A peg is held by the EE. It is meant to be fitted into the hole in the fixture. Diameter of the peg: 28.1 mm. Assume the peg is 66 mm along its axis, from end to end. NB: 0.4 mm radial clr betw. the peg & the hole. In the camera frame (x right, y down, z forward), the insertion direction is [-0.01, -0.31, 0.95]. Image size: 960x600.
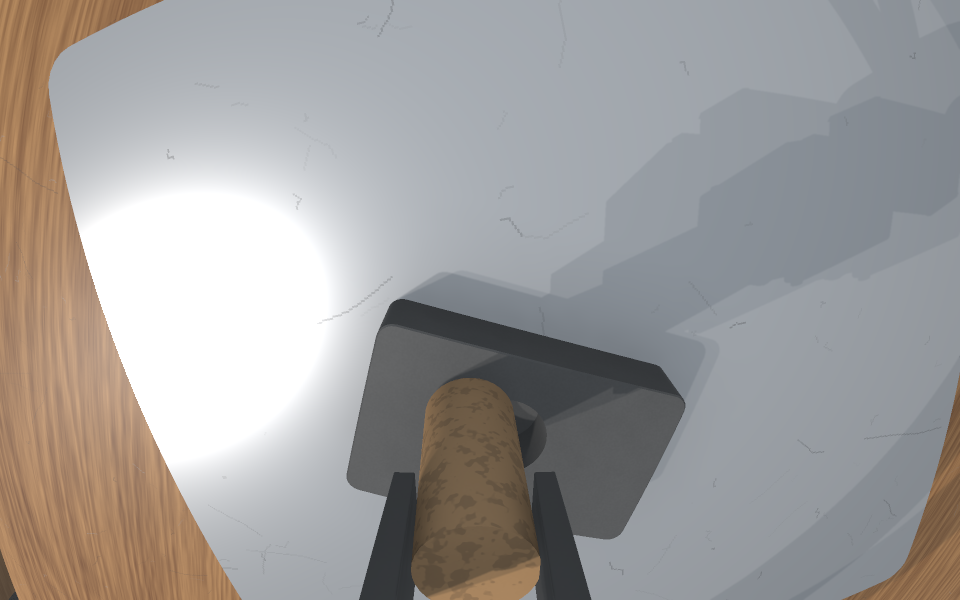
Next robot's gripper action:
Move the peg 10.4 mm right and 9.7 mm away from the camera. Then push it straight in.
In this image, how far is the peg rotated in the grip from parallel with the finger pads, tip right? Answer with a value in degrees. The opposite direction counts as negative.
-2
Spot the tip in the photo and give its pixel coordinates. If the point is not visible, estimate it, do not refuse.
(469, 417)
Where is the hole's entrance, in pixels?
(502, 438)
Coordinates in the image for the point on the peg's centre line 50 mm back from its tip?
(474, 523)
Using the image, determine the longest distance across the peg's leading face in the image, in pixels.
88 px
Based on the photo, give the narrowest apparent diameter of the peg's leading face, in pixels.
75 px
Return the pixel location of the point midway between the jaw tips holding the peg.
(474, 509)
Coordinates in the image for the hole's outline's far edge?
(503, 473)
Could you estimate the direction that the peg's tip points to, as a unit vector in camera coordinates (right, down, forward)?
[-0.04, -0.32, 0.95]
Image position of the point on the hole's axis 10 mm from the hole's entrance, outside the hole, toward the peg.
(504, 455)
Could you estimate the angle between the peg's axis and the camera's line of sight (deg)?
31°
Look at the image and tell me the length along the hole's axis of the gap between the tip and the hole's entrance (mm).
1.9 mm
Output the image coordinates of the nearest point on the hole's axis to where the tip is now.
(503, 441)
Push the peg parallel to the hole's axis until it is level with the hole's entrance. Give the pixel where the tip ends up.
(469, 414)
